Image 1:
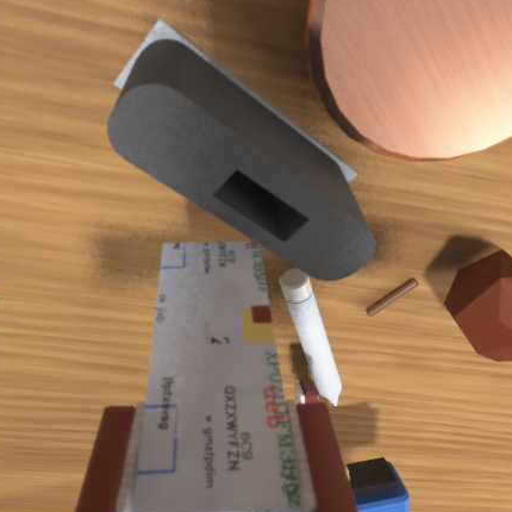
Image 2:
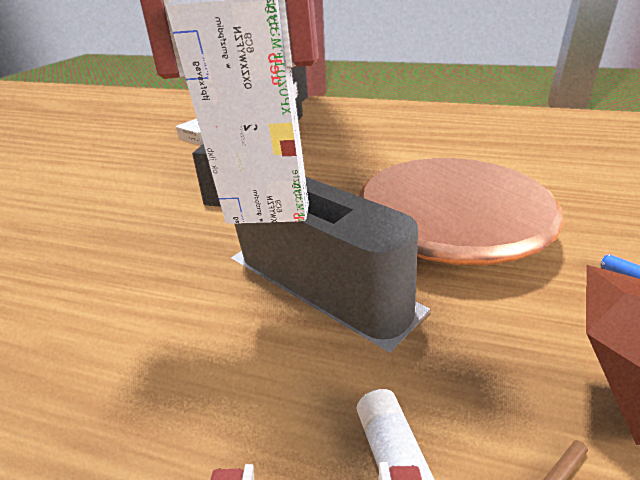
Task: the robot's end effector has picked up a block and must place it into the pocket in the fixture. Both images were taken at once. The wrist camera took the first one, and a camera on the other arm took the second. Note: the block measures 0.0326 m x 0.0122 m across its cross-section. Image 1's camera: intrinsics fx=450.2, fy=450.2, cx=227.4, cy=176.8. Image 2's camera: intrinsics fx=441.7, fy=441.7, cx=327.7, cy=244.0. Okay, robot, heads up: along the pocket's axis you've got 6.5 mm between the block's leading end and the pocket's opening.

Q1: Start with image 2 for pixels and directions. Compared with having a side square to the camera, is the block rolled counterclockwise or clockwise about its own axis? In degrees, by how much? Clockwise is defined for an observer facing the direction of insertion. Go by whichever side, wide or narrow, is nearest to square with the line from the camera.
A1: clockwise, 16 deg
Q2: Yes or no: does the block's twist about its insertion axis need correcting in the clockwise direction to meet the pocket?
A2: Yes
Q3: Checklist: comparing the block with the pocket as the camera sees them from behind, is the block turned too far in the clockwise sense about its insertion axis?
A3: No
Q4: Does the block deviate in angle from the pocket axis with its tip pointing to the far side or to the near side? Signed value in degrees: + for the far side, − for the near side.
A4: 1
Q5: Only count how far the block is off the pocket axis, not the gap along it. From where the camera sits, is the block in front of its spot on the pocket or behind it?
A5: in front
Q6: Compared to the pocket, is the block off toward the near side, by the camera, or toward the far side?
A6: Toward the near side, 11.3 mm.
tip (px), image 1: (211, 255)
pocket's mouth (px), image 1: (262, 207)
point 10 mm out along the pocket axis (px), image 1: (265, 225)
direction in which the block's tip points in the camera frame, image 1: [-0.05, -0.53, 0.85]
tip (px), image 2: (268, 213)
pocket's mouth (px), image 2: (315, 204)
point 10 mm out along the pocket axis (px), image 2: (312, 185)
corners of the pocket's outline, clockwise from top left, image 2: (278, 200), (298, 187), (353, 209), (333, 224)
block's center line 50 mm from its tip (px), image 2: (243, 92)
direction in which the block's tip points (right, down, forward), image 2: [0.08, 0.78, 0.62]
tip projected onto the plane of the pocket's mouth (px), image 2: (270, 226)
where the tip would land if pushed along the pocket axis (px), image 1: (211, 243)
